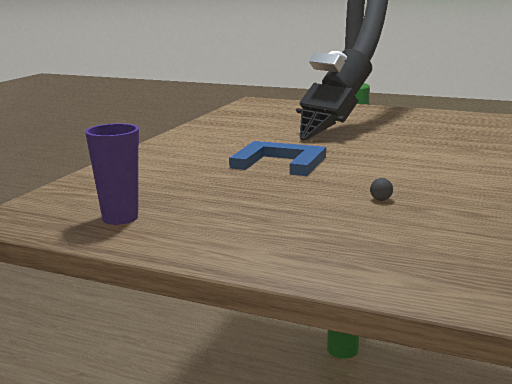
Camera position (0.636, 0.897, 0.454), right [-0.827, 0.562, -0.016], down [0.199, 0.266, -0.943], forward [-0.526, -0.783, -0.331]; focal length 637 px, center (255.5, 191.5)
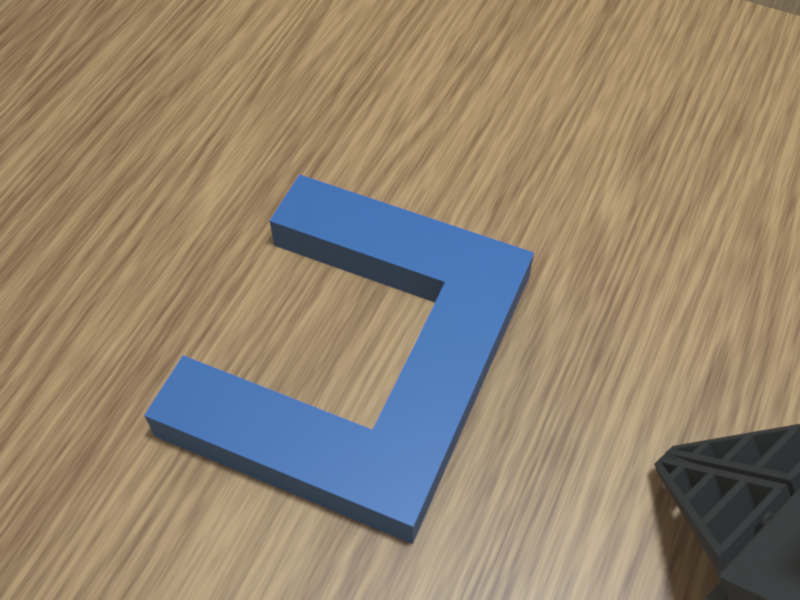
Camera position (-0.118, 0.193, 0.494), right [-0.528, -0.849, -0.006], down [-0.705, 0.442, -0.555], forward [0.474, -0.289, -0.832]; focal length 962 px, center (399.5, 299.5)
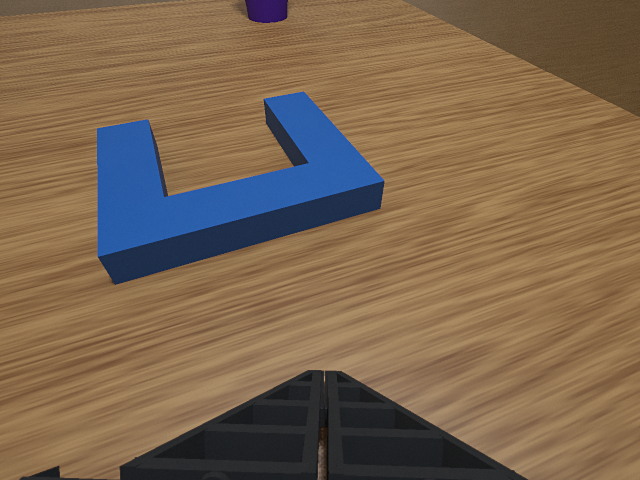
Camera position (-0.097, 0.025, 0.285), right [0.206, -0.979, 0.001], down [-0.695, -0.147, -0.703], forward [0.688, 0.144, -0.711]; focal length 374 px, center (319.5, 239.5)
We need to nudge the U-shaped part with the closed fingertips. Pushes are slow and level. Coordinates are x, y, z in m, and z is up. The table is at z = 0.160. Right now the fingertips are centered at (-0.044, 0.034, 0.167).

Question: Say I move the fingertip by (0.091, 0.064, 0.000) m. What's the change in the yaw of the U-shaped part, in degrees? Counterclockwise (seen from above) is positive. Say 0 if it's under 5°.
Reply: 0

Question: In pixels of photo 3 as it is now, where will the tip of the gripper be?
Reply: (239, 185)

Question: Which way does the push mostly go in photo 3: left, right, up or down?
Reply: up

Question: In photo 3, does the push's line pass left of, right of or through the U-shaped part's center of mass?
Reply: Through it

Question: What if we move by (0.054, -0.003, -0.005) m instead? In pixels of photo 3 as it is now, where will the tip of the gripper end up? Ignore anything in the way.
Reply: (354, 267)
